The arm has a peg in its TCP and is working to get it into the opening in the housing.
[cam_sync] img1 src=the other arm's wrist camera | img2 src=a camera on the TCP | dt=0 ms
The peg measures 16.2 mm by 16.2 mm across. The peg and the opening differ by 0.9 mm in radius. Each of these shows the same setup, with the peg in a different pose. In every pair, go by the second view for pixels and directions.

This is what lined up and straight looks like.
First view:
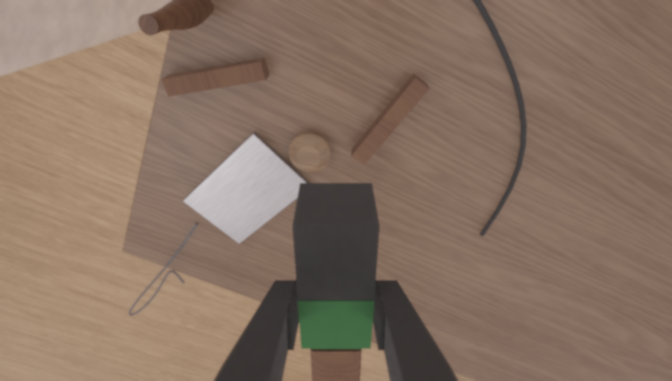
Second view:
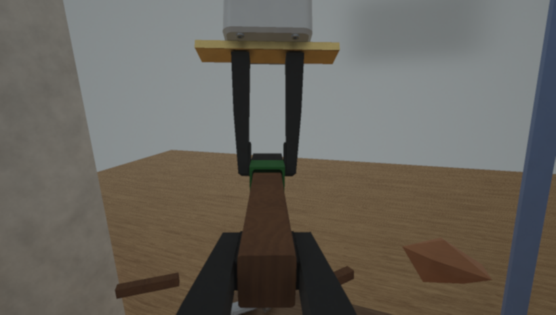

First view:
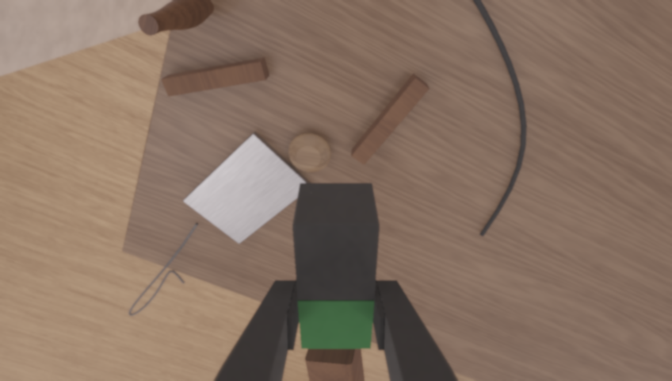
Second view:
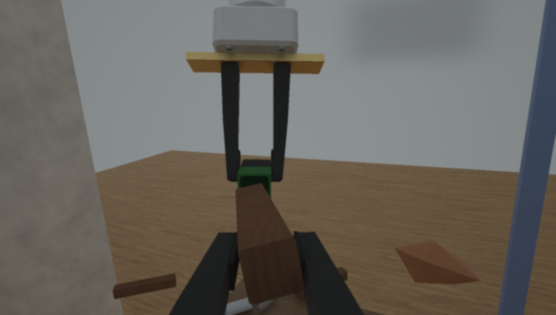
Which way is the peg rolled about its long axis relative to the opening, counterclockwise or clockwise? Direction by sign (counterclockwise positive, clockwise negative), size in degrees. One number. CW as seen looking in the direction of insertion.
11.2
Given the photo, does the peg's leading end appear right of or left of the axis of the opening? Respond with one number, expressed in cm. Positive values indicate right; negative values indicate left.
-0.1
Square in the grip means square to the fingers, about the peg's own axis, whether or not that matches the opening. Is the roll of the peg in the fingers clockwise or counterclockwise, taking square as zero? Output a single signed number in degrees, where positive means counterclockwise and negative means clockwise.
11.6
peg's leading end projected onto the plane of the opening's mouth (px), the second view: [252, 192]
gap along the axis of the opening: 1.3 cm
